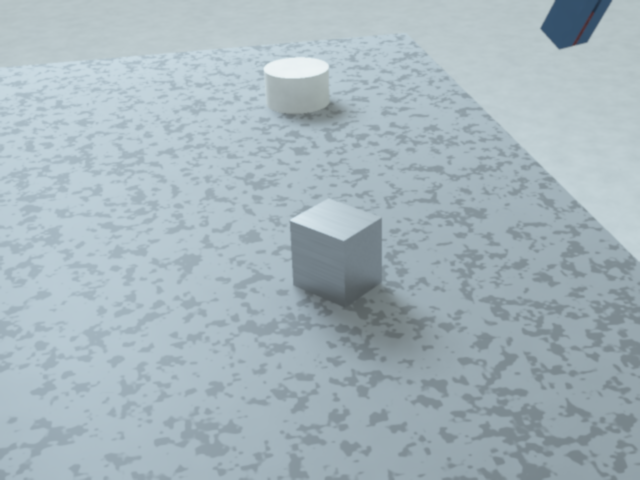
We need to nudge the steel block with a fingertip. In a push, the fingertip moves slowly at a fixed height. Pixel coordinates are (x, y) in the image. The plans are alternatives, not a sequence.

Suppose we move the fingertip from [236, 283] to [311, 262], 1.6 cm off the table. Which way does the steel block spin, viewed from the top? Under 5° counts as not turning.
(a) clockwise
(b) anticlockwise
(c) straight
a

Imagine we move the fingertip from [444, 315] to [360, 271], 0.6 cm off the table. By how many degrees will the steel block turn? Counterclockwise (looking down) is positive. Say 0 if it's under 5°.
14

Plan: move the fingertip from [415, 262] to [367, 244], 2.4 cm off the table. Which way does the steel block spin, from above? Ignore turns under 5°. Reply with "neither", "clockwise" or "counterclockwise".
counterclockwise
